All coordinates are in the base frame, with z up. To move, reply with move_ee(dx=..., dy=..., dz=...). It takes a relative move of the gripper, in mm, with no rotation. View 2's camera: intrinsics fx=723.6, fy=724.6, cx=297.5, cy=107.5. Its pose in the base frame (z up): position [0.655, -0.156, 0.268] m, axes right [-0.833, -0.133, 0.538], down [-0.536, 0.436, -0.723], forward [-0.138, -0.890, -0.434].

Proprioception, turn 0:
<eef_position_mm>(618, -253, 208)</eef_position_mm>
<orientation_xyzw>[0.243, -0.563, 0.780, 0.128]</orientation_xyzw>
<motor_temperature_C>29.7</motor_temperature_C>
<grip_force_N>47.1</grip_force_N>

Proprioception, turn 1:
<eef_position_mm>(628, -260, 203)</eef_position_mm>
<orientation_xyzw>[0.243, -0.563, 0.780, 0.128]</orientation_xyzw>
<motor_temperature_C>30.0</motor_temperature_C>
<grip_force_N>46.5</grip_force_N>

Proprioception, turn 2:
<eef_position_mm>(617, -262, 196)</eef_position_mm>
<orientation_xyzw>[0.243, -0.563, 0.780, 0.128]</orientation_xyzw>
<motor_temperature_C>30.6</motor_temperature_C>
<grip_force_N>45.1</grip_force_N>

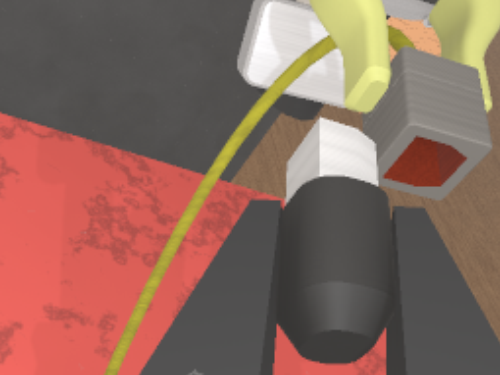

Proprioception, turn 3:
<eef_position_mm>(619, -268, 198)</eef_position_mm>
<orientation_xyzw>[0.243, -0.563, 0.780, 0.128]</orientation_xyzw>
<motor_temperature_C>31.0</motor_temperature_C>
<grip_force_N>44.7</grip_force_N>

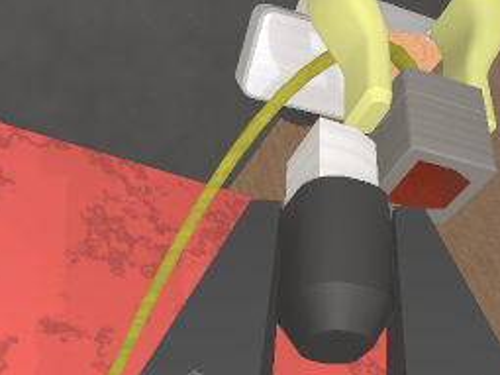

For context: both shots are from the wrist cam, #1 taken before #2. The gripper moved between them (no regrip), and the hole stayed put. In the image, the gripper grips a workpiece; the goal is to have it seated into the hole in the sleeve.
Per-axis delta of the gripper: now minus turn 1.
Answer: (-9, -8, -5)
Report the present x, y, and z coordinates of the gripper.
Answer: (619, -268, 198)
